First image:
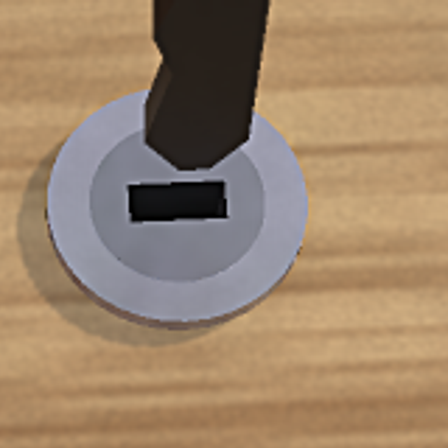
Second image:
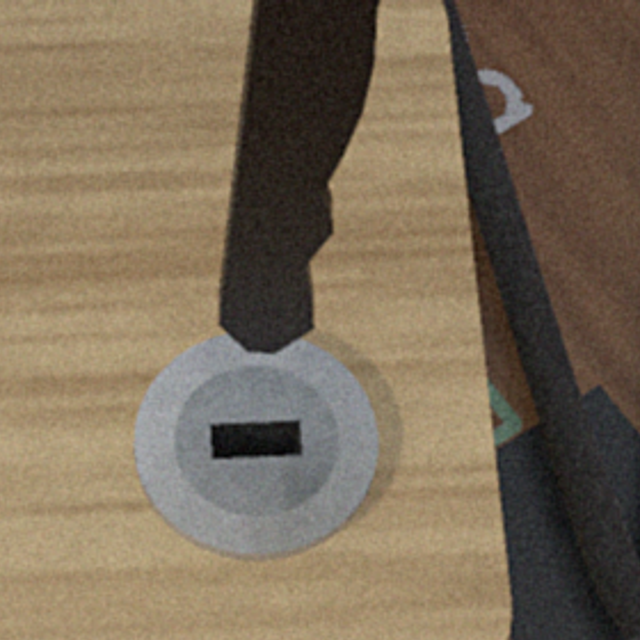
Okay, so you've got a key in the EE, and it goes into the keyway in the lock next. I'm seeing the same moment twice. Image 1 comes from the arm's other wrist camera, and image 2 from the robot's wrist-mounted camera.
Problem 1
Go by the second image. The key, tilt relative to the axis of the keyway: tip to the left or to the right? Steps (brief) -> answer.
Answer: Tip at [261, 337]
20 mm back along its center line: [302, 114]
If it were straight, that would be at [282, 115]
The difference has a component of 19.2 px to the right
At about 19.01 px/mm, that's 19.2 / 19.01 = 1.0 mm
Its top leans asin(1.0 / 20) = 3° that way, so its tip points to the left
=> Left
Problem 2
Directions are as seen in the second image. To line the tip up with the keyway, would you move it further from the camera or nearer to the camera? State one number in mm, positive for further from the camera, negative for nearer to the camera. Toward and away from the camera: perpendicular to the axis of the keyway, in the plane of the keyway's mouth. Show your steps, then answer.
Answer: The second image: tip at [261, 337], keyway at [256, 440]
The first image: tip at [193, 152], keyway at [177, 201]
Let g be the gap along the axis, d the offset away from the second image's camera, and s the offset to the right in the second image
s ≈ -0.3 mm
In the second image it looks 6.7 mm out along the axis: 0.49 g + 0.87 d = 6.7
In the first image it looks 3.0 mm out along the axis: 0.53 g - 0.84 d - 0.06 s = 3.0
Solving: g = 9.4 mm, d = 2.4 mm
=> -2.4
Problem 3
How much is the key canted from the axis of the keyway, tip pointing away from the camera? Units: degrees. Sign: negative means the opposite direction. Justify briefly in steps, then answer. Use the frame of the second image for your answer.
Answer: If it were straight, the key would be seen about 33° from end-on
It's seen about 34° from end-on
Its top leans 34 - 33 = 1° further from the camera, so its tip points nearer to the camera
=> -1
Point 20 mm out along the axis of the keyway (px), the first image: [210, 0]
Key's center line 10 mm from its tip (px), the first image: [202, 46]
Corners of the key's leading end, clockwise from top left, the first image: [177, 135], [208, 134], [209, 169], [178, 170]
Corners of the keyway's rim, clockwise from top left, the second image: [209, 424], [300, 420], [303, 456], [211, 460]
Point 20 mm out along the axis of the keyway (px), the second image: [273, 269]
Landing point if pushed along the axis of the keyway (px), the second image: [254, 410]
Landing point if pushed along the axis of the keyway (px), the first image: [179, 233]
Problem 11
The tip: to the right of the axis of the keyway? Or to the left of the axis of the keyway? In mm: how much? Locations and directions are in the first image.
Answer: 0.5 mm right
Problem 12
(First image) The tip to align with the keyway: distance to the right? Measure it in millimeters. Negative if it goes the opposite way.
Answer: -0.5
